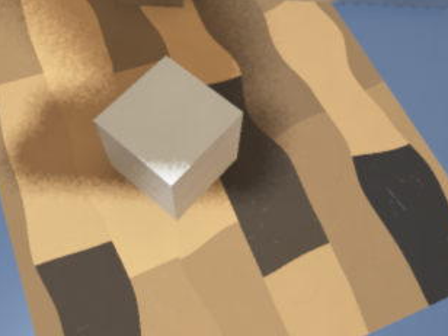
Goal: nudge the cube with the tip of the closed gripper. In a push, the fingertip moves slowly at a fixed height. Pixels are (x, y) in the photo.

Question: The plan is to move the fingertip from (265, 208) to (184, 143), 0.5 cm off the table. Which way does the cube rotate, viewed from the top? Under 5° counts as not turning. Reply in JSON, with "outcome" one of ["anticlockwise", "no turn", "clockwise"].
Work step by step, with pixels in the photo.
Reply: In the photo, it goes mostly left.
The center of mass is at (171, 141). Projected to the push's height, it's at (173, 158).
The push's line passes above the center of mass.
Pushing left, above the center of mass, turns it counterclockwise.
Answer: {"outcome": "anticlockwise"}
